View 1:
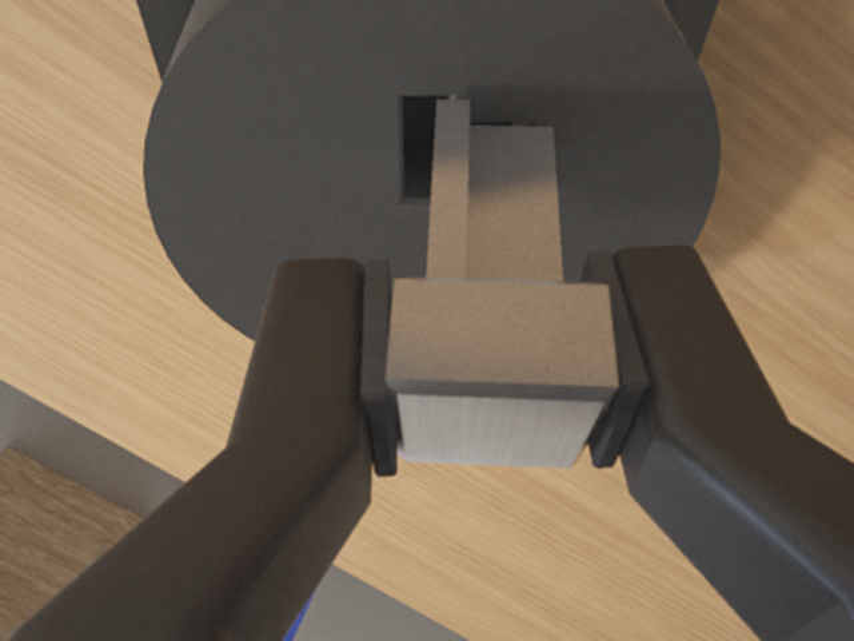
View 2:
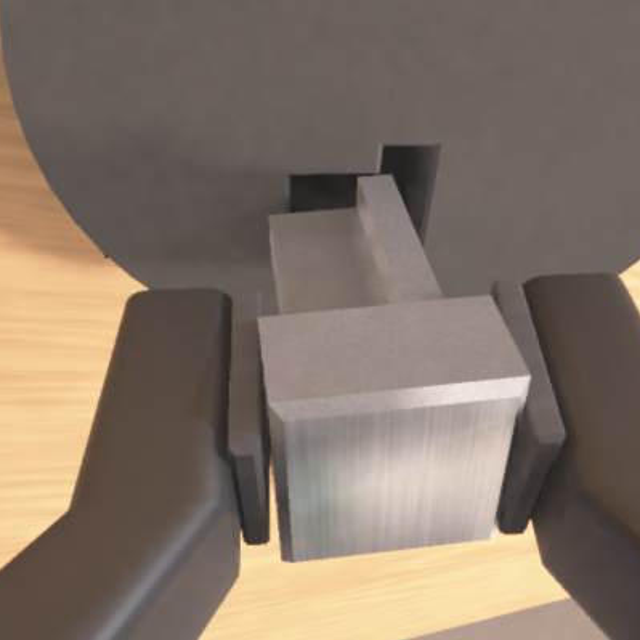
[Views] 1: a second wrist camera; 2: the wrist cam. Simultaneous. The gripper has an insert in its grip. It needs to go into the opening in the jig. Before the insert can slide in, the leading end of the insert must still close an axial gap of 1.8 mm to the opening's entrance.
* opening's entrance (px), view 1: (464, 152)
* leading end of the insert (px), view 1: (493, 145)
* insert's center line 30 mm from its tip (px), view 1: (493, 364)
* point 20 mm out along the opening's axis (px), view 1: (478, 266)
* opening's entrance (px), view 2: (358, 206)
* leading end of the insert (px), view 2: (329, 233)
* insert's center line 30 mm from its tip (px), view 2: (379, 419)
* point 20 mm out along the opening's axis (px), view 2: (374, 338)
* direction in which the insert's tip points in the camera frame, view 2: [-0.12, -0.65, 0.75]
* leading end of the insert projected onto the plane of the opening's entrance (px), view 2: (329, 223)
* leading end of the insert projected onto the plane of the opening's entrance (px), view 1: (491, 136)
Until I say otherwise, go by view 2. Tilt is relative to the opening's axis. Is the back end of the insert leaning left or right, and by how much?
Right, 6°
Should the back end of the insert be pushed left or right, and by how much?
Left, 6°
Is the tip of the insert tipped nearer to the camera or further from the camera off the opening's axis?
further
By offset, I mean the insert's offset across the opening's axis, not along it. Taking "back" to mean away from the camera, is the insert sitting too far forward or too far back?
too far back
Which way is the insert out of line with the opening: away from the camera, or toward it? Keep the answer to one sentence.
It is out of line away from the camera.
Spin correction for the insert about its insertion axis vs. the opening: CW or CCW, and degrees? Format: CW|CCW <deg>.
CW 2
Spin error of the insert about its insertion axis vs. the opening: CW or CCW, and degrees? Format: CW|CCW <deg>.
CCW 2
